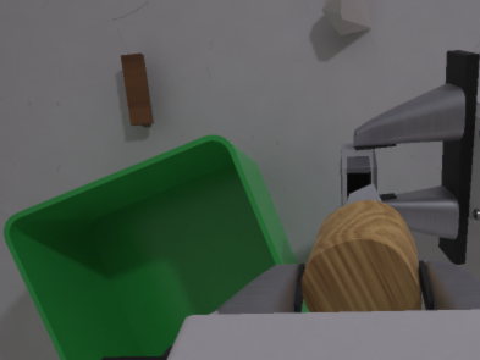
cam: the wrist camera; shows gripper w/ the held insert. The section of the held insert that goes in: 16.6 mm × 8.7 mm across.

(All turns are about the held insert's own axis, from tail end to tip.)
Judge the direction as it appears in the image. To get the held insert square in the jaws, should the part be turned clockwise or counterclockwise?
clockwise
